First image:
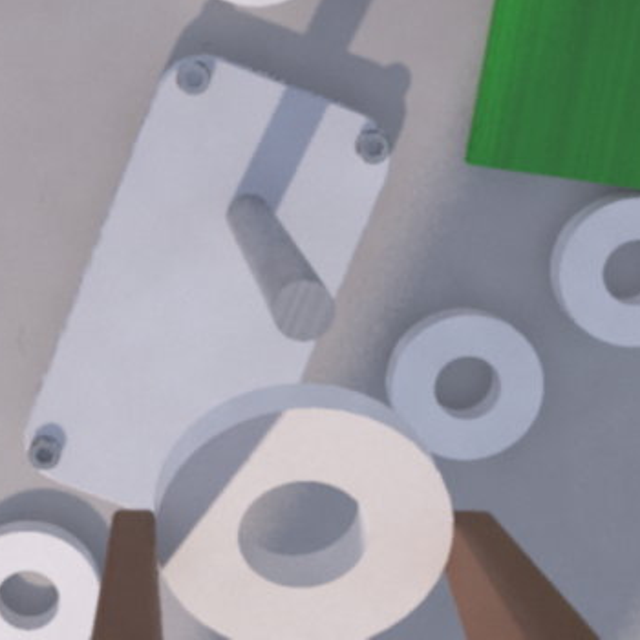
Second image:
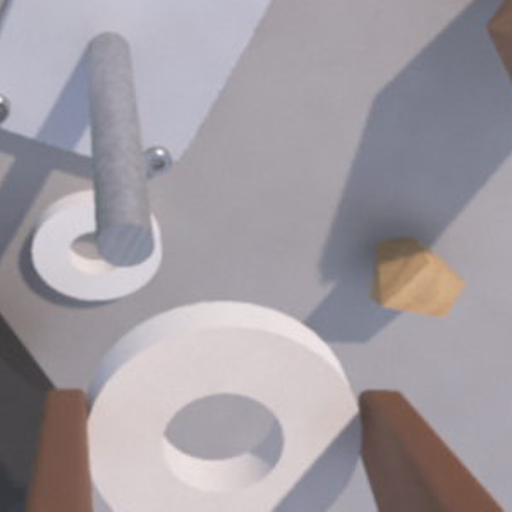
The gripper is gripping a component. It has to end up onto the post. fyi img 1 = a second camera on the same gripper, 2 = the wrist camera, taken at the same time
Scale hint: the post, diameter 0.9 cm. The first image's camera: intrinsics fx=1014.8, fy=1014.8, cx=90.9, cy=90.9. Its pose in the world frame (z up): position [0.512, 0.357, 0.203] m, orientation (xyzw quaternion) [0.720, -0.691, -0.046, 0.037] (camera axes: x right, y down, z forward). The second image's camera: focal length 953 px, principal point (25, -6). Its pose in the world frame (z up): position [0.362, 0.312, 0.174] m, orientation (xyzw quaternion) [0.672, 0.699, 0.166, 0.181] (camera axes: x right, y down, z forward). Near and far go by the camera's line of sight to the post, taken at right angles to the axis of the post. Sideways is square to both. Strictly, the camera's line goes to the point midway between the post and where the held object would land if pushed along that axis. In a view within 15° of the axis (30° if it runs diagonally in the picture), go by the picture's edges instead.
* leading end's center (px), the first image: (295, 504)
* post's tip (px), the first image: (304, 311)
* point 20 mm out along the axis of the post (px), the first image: (335, 365)
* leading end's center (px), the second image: (215, 413)
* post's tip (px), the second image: (125, 245)
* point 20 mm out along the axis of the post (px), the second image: (134, 349)
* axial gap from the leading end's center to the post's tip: 36.8 mm
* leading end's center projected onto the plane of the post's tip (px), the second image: (179, 201)
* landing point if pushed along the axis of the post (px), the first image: (248, 370)
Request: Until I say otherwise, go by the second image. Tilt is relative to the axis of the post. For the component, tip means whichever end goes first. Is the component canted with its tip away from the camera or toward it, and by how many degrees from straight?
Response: Tip away from the camera, 11°
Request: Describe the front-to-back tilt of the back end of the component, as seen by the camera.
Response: Leaning toward the camera
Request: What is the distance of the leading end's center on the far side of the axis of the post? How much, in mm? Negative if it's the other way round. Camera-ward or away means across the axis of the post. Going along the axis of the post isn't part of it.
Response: -7.6
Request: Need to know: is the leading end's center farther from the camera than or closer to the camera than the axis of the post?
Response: closer
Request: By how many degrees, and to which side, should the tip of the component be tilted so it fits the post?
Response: 2° to the right
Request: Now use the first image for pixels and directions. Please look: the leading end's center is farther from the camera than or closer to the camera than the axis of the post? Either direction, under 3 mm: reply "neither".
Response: farther
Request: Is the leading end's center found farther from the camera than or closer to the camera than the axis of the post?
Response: farther
